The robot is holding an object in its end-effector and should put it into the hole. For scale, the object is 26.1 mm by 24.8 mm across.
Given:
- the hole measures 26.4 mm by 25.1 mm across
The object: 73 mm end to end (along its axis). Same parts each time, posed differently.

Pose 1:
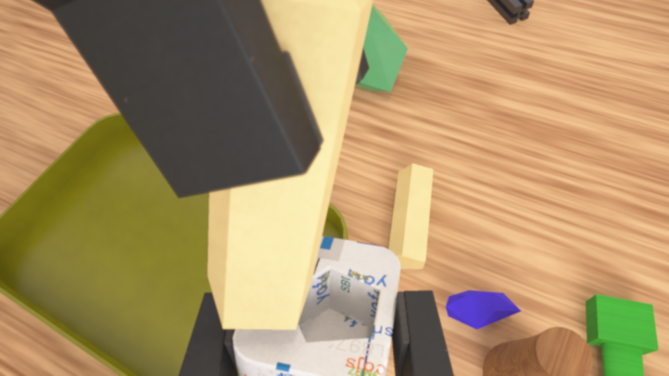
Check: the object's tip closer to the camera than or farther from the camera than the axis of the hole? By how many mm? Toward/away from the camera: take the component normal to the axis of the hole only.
3 mm closer

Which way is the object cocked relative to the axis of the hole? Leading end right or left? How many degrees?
9 degrees left

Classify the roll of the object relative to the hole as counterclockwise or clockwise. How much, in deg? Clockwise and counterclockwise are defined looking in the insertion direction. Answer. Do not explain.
1 degree counterclockwise

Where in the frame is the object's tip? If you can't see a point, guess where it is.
(260, 294)

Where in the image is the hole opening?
(334, 303)

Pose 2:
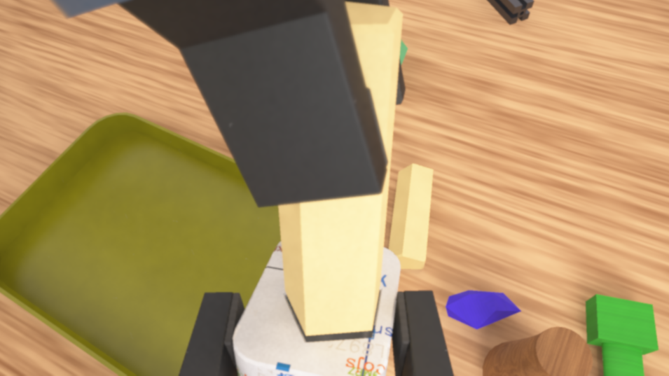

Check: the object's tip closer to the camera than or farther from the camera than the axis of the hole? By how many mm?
0 mm

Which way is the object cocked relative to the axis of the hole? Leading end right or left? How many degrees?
1 degree right

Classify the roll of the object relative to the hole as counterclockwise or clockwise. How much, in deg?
0 degrees

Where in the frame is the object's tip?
(334, 302)

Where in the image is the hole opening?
(334, 303)
